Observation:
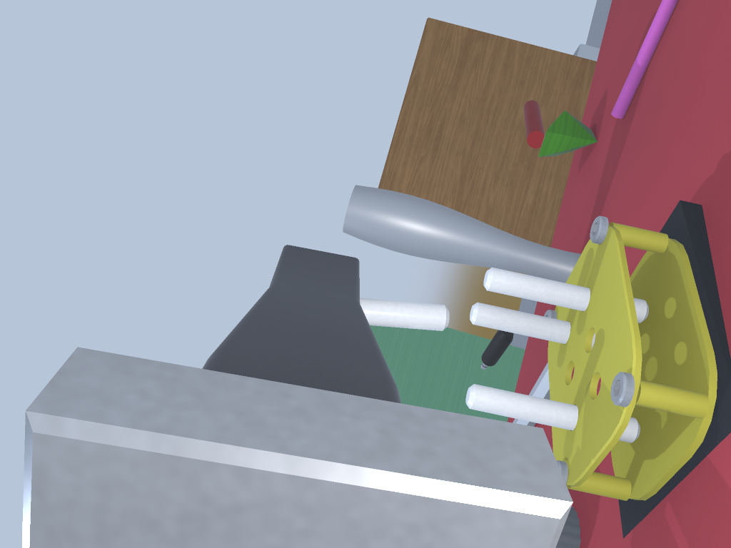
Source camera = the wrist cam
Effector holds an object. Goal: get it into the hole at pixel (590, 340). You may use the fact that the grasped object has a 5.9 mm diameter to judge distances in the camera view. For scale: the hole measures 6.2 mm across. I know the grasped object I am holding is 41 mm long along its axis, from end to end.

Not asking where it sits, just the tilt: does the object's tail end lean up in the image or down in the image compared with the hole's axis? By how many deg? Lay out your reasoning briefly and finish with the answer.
Tip at [447, 318]
10 mm back along its center line: [403, 314]
If it were straight, that would be at [404, 309]
The difference has a component of 5.6 px down in the image
At about 4.44 px/mm, that's 5.6 / 4.44 = 1.3 mm
Its tail end leans asin(1.3 / 10) = 7° that way, so its tip points up in the image
=> 7° down
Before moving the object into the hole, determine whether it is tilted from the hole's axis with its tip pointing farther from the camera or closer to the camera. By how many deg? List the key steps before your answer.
If it were straight, the object would be seen about 82° from end-on
It's seen about 76° from end-on
Its tail end leans 82 - 76 = 6° closer to the camera, so its tip points farther from the camera
=> 6° farther
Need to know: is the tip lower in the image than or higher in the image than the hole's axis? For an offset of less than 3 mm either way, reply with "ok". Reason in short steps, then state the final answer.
Tip at [447, 318], hole at [590, 340]
Gap along the axis ≈ 34.8 mm
Pushed straight in, it lands at [596, 350]
Its miss has a component of 8.3 px down in the image
Scale that way ≈ 4.33 px/mm
Offset = 8.3 / 4.33 = 1.9 mm
=> ok
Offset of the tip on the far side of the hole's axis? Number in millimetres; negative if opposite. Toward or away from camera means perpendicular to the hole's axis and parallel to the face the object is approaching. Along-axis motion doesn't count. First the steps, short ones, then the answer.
Tip at [447, 318], hole at [590, 340]
Gap along the axis ≈ 34.8 mm
Pushed straight in, it lands at [596, 350]
Its miss has a component of 8.6 px closer to the camera
Scale that way ≈ 1.53 px/mm
Offset = 8.6 / 1.53 = 5.6 mm
=> -5.6
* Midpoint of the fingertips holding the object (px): [312, 301]
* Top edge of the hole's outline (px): [592, 327]
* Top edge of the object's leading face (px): [448, 309]
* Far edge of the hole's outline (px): [585, 339]
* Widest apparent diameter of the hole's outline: 26 px
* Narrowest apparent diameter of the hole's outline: 9 px
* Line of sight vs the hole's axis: 71°
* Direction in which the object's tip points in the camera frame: [0.99, 0.09, 0.12]
